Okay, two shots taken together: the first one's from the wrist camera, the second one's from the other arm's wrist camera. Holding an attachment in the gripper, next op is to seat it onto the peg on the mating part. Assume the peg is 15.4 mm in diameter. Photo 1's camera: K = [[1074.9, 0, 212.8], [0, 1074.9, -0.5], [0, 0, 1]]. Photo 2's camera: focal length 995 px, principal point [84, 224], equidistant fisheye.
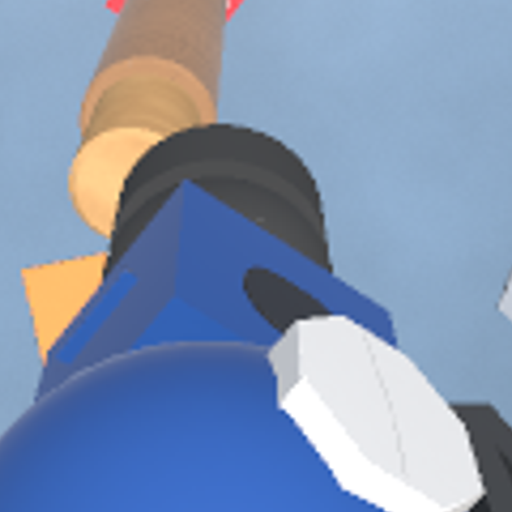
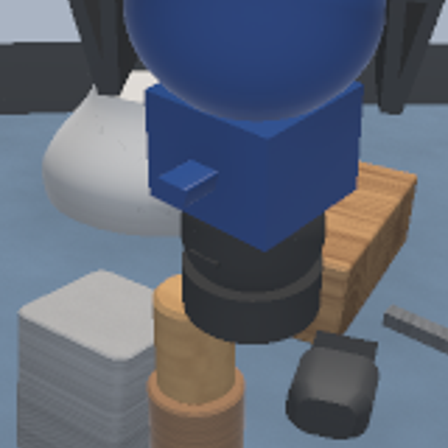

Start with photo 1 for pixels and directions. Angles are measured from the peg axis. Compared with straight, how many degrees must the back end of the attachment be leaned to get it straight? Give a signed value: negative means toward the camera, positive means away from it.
-3°
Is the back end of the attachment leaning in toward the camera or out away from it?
away
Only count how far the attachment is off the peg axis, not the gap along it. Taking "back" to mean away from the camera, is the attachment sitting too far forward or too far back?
too far back
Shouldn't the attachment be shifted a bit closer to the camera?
Yes
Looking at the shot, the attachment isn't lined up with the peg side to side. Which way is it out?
Right
